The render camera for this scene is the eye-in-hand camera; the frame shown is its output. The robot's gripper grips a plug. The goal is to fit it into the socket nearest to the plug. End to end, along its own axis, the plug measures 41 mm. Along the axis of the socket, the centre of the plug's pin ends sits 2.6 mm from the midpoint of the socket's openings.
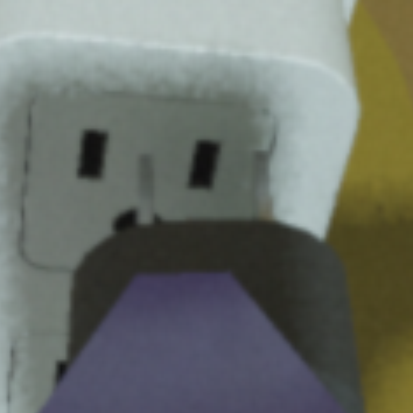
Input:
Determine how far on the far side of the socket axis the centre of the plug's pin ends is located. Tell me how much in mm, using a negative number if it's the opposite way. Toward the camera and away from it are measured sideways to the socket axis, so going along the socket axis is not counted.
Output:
-0.8

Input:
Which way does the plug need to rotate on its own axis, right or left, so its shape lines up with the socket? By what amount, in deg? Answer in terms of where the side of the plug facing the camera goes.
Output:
9° right

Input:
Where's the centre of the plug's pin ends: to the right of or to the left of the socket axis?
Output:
right

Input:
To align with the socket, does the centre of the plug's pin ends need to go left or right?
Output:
left
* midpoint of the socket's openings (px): (143, 192)
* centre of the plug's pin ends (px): (204, 203)
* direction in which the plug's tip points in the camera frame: [-0.04, -0.69, 0.73]
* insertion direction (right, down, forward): [-0.03, -0.70, 0.71]
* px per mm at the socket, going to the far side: 6.1
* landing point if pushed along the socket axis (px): (203, 186)
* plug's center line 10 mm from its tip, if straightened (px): (206, 268)
